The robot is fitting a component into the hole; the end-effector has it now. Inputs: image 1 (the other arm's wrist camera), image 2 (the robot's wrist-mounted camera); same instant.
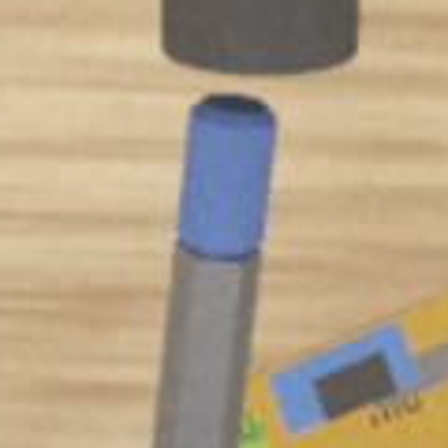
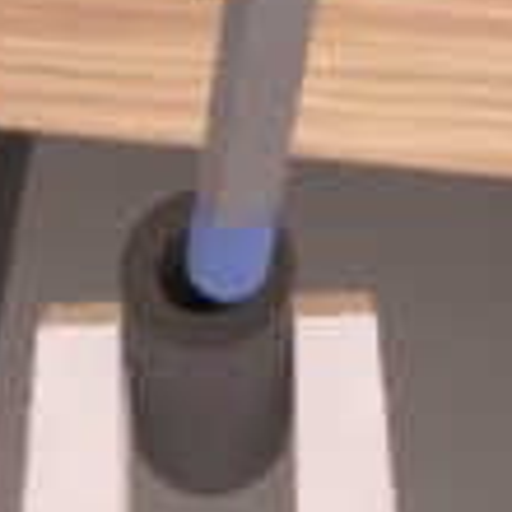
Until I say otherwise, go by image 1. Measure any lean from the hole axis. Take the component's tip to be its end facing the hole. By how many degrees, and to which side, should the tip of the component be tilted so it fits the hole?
5.9° to the left
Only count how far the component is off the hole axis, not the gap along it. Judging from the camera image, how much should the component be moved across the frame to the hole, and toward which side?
2.1 mm toward the right
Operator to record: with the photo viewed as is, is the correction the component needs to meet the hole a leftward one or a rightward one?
Rightward
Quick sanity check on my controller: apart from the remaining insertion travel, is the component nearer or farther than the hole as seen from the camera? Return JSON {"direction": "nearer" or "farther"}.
{"direction": "nearer"}
